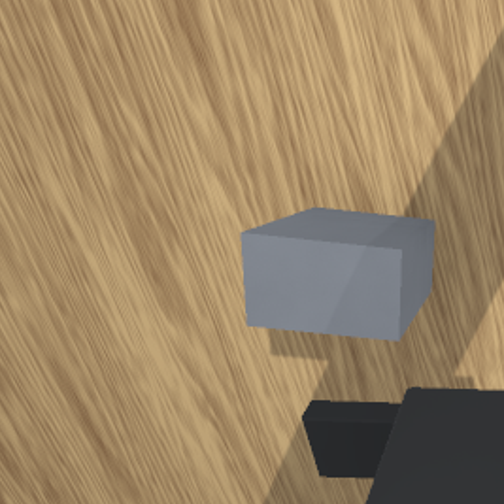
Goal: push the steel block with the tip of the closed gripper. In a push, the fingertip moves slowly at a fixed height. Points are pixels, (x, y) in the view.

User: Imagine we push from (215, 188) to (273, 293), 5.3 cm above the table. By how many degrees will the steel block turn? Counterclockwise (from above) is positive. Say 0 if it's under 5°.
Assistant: 16
